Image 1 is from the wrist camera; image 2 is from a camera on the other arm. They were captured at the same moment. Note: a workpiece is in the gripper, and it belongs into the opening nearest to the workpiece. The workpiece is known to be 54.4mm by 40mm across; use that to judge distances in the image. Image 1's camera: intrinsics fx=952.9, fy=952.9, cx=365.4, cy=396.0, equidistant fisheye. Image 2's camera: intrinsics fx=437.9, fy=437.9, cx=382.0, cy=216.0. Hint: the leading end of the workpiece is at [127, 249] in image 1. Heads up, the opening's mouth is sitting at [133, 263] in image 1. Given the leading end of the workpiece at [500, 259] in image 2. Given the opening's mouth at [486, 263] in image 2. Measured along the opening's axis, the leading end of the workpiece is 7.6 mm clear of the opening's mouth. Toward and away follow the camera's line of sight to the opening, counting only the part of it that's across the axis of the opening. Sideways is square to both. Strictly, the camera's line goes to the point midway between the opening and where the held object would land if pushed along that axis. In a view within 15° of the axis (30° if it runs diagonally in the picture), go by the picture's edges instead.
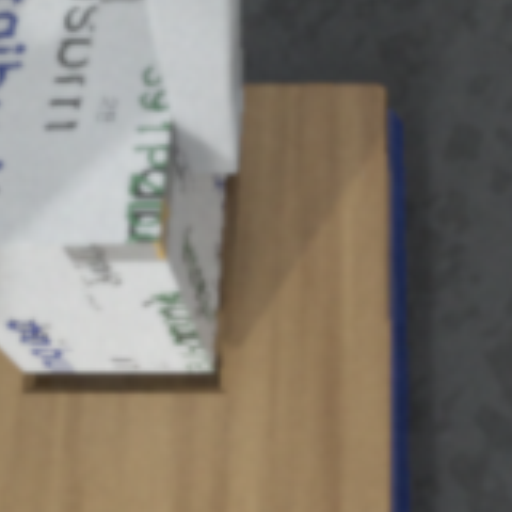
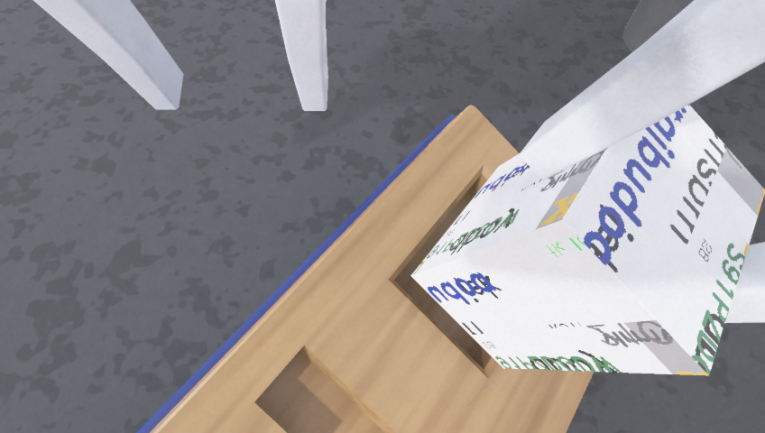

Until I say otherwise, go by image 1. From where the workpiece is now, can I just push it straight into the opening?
Yes. It's lined up and straight, so push it straight in.

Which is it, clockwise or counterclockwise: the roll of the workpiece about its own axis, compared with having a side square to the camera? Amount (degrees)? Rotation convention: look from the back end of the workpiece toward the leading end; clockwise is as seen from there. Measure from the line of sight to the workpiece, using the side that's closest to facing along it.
clockwise, 29°
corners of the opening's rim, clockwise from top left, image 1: [60, 157], [232, 152], [219, 385], [31, 384]
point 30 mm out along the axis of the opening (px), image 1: [101, 200]
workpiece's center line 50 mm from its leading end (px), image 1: [66, 123]
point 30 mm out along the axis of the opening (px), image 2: [549, 243]
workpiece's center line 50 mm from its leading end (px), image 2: [637, 216]
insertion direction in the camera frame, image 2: [-0.38, 0.28, 0.88]
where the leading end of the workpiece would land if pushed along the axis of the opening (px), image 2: [486, 263]
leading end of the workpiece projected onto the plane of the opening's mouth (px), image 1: [134, 263]
